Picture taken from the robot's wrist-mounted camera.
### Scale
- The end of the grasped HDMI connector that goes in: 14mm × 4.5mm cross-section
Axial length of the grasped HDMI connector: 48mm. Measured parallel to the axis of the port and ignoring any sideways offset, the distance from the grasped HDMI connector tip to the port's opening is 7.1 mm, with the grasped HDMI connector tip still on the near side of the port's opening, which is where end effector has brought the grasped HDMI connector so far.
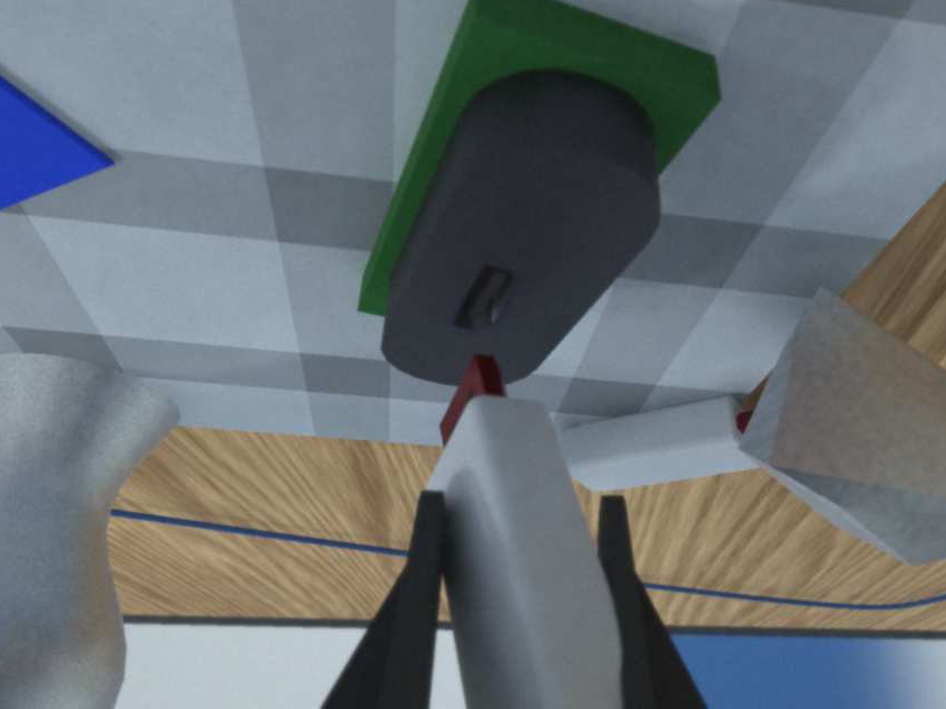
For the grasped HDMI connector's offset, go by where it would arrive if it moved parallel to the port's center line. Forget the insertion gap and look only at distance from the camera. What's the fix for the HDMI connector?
Move it toward the camera.
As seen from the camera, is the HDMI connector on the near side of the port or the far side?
far
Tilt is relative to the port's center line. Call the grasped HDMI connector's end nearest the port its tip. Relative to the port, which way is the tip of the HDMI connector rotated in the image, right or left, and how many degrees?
Left, 14 degrees
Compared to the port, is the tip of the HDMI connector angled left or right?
Left.
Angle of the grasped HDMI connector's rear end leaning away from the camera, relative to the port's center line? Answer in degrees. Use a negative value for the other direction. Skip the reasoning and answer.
-17
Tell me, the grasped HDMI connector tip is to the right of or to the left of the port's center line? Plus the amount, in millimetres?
Left, 1 mm
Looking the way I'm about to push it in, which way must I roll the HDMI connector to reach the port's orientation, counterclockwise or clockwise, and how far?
Counterclockwise, 4°.
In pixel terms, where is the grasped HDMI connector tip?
(471, 391)
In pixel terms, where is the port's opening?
(486, 301)
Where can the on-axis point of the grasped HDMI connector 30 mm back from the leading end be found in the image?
(523, 599)
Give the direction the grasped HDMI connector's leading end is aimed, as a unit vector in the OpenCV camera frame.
[-0.23, -0.66, 0.71]
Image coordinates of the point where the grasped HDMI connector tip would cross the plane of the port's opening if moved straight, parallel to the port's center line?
(474, 344)
